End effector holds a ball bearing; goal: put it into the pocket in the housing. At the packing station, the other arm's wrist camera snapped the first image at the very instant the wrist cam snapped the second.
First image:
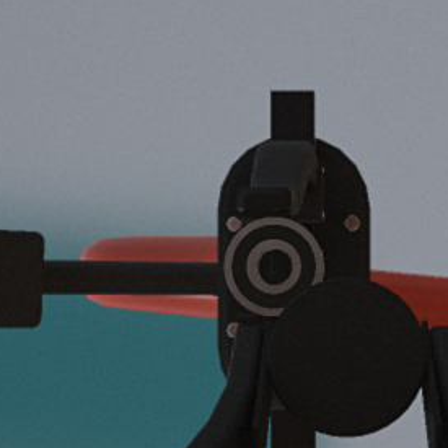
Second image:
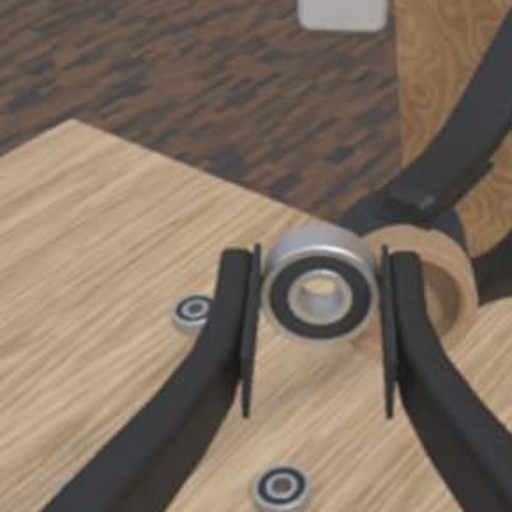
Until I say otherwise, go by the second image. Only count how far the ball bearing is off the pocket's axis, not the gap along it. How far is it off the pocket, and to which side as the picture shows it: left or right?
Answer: 15.1 mm to the left
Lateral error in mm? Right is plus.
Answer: -15.1 mm
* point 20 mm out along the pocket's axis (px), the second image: [413, 376]
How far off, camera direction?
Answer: 15.8 mm too close to the camera.
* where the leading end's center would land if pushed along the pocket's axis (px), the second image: [321, 240]
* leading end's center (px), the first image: [273, 266]
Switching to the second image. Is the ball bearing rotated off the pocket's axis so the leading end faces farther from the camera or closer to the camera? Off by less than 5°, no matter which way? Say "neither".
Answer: neither
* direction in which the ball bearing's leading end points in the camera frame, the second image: [-0.03, -0.48, 0.88]
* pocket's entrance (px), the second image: [406, 308]
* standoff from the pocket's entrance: 11.4 mm
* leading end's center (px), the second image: [320, 275]
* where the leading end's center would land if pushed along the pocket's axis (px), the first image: [269, 265]
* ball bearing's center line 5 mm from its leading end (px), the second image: [320, 291]
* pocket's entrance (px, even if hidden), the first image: [346, 349]
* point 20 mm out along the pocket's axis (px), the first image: [346, 344]
